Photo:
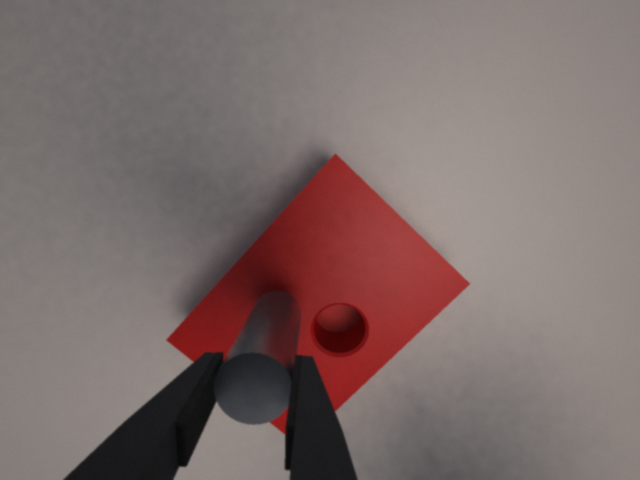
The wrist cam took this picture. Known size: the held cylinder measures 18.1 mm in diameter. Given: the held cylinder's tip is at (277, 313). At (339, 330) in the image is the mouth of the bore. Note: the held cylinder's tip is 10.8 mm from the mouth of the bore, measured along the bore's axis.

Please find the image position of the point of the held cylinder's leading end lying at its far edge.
(276, 336)
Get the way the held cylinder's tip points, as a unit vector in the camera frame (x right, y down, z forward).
[-0.01, -0.15, 0.99]
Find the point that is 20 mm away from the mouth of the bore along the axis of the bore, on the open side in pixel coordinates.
(343, 356)
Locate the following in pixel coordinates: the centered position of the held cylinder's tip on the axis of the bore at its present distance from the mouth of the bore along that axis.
(341, 343)
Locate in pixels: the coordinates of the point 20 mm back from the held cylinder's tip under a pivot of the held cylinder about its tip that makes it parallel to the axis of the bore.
(269, 340)
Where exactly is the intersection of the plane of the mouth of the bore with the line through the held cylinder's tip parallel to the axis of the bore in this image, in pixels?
(280, 303)
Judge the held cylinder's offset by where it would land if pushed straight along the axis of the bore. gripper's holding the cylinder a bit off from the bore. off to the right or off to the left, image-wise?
to the left
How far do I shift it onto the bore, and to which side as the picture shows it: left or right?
24.9 mm to the right
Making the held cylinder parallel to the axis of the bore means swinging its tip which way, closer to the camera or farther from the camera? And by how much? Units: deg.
2.0° closer
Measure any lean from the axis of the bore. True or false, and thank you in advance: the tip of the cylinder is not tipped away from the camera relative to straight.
False
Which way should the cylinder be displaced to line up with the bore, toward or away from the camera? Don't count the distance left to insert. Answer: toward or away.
away
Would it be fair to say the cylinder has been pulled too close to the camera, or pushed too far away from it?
pulled
